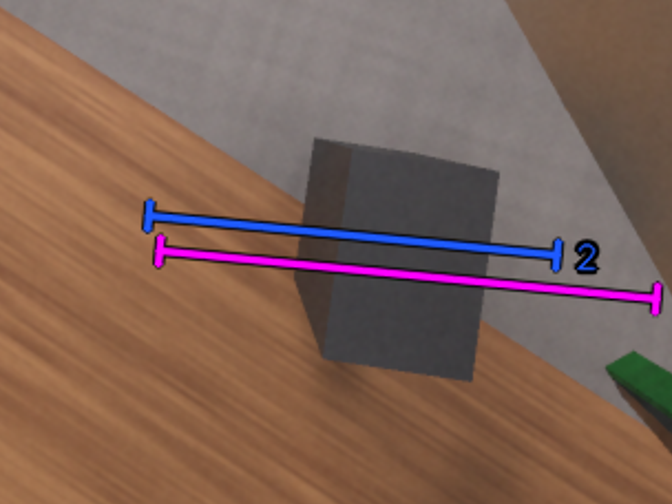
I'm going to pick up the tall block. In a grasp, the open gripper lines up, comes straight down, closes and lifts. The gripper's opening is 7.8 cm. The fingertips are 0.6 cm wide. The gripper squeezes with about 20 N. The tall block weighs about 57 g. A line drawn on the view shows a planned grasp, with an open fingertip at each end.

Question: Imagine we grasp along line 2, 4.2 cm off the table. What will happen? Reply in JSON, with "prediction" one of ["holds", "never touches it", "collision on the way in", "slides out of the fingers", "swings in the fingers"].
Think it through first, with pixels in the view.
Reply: Open fingertips: [148, 215] and [557, 255]
Way in: clear.
The fingers overlap it by 4.5 cm from their tips.
Width at the pads: 2.2 cm
Once gripped, the pads press on it head-on.
Weight: about 57 g
Center of mass: [377, 235], 0.1 cm horizontally from the middle of where it's gripped
The pads can hold that.
Answer: {"prediction": "holds"}
